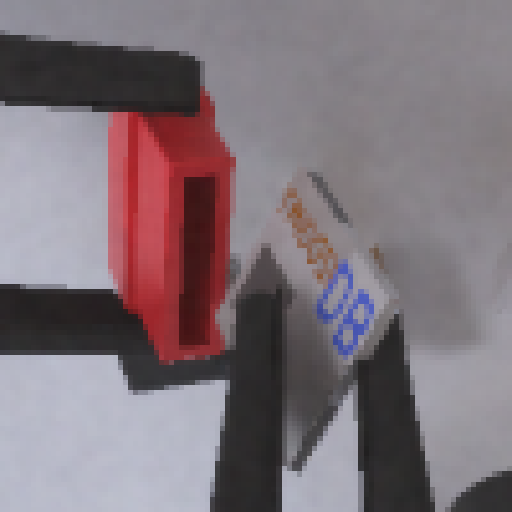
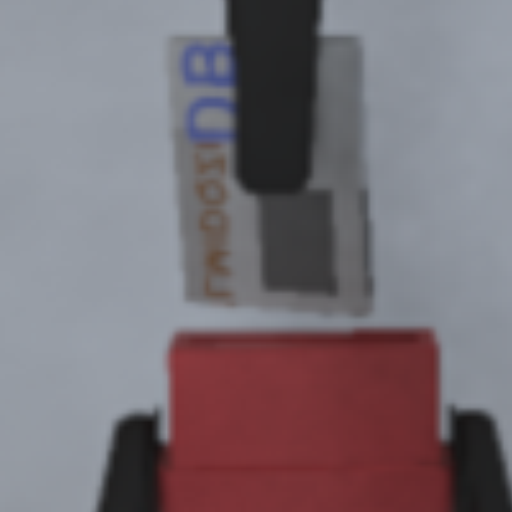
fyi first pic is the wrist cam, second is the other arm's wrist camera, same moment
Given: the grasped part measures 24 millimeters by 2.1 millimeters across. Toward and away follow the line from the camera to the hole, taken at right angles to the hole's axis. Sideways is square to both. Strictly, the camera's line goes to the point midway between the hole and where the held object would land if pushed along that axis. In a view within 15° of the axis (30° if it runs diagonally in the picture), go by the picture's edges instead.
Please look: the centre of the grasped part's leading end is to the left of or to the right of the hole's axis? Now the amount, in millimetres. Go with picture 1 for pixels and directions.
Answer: 8.6 mm right
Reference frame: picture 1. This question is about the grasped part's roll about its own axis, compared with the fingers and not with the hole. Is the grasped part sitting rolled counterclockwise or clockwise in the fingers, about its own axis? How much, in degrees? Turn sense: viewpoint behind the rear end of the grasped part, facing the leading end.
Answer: 30° clockwise
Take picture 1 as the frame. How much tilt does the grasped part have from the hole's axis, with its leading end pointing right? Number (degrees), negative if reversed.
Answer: +1
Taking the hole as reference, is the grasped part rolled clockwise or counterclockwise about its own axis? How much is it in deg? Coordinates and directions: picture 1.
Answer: 26° clockwise
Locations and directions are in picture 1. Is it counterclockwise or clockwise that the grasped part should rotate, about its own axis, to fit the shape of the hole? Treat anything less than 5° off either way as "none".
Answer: counterclockwise
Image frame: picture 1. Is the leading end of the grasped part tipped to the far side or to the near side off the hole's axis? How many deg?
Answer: 3° to the far side
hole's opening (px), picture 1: [197, 264]
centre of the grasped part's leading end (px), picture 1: [263, 243]
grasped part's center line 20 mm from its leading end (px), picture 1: [310, 328]
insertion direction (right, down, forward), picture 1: [-0.32, -0.47, 0.82]
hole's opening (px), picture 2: [303, 338]
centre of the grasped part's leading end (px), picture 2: [277, 307]
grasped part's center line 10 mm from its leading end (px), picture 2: [272, 225]
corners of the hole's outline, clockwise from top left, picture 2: [190, 335], [416, 332], [419, 341], [188, 344]
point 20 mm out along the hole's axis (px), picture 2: [301, 164]
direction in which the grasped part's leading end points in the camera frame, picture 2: [0.06, 0.96, 0.27]
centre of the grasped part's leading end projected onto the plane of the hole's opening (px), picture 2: [277, 321]
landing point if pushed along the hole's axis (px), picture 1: [259, 236]
